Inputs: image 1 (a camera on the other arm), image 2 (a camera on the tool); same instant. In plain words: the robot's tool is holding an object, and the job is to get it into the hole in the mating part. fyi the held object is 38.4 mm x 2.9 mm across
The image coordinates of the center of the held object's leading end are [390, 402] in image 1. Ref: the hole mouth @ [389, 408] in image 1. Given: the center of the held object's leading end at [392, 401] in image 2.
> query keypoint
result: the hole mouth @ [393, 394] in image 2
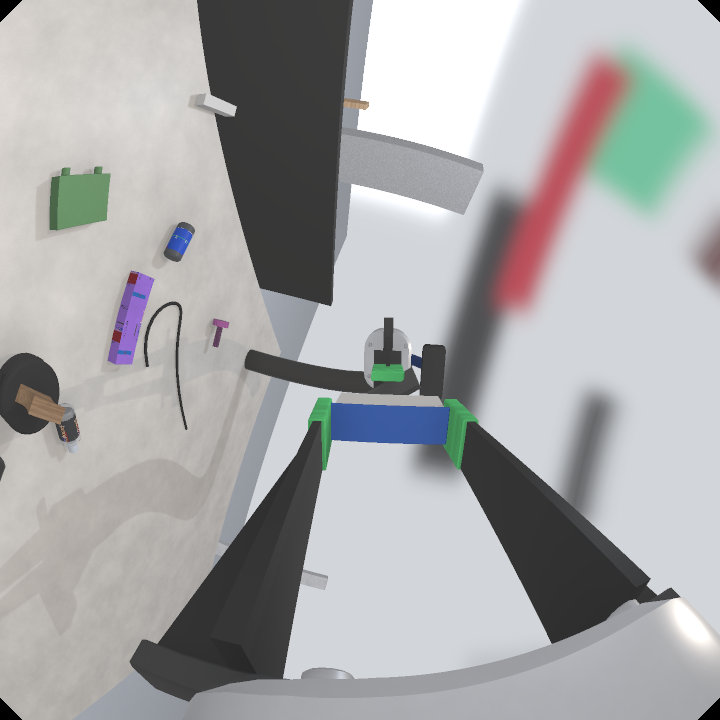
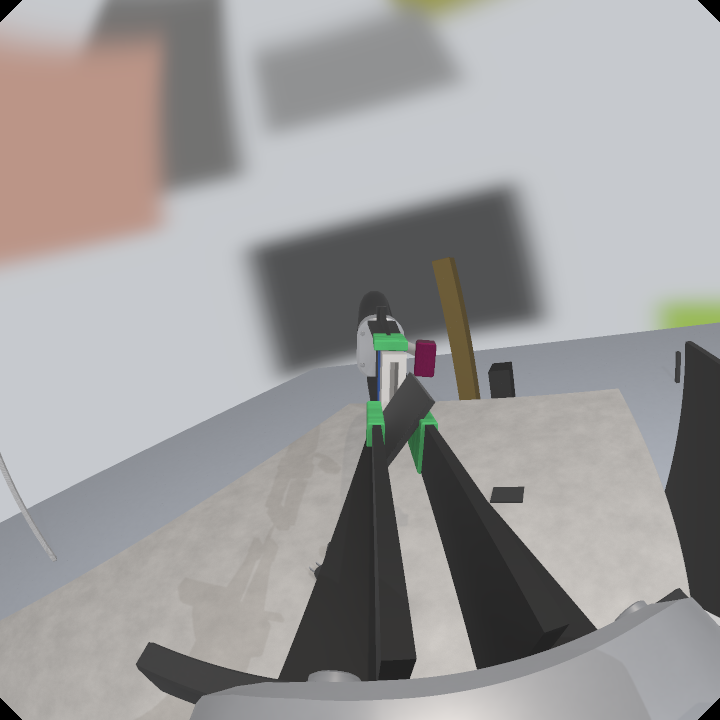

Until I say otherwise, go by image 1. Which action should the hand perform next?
Roll the object 32 degrees anticlockwise, as seen from its tail end. Shift the object 1.1 mm to the left and 2.2 mm nearer to the camera. Then guide it straight in.

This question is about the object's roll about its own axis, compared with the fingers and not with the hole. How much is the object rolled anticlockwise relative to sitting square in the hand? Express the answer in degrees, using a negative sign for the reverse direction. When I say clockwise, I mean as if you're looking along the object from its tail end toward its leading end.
-32

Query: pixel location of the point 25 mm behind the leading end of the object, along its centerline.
[390, 391]

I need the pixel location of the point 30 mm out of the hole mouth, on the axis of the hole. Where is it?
[389, 393]

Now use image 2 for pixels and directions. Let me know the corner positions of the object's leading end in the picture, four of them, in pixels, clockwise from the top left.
[409, 371], [413, 374], [376, 429], [371, 427]

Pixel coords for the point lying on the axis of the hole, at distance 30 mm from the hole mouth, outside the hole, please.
[398, 410]

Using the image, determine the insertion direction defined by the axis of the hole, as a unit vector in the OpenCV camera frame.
[0.02, -0.15, 0.99]

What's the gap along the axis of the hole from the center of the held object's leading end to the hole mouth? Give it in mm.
17.8 mm

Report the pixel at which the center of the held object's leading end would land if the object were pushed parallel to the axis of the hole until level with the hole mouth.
[390, 393]

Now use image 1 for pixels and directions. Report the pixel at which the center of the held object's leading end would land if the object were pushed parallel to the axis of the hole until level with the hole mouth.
[391, 412]
